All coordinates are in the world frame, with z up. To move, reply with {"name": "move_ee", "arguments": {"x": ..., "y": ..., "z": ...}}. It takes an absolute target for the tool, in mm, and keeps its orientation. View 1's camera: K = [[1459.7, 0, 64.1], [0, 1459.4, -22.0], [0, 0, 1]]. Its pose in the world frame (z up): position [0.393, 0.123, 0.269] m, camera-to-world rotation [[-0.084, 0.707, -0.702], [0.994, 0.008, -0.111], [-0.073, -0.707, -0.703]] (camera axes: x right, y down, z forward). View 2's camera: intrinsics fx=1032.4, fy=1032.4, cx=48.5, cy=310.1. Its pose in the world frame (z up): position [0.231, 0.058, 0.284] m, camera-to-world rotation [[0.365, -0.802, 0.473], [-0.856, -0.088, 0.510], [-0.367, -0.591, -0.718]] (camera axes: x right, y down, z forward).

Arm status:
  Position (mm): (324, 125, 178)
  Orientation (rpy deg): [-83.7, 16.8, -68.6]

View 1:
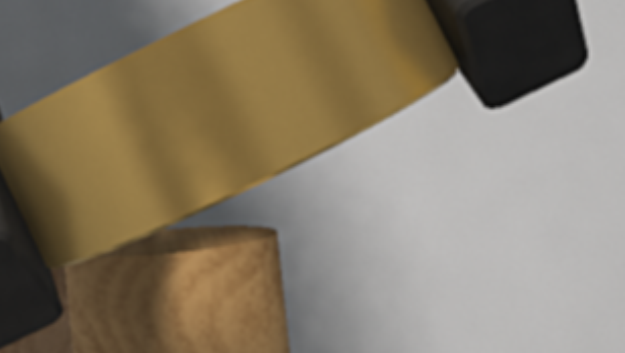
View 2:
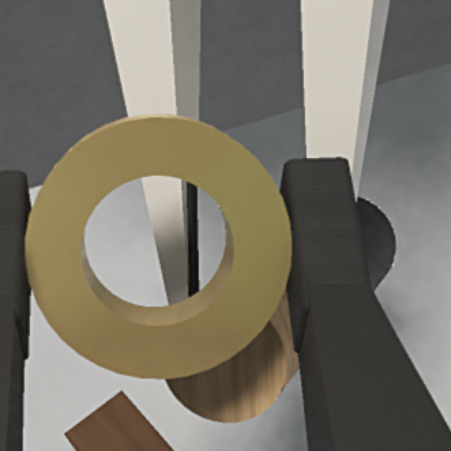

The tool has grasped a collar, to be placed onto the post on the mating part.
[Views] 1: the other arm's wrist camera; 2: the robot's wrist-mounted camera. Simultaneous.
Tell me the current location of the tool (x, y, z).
(324, 125, 178)
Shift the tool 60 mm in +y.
{"name": "move_ee", "arguments": {"x": 324, "y": 185, "z": 178}}
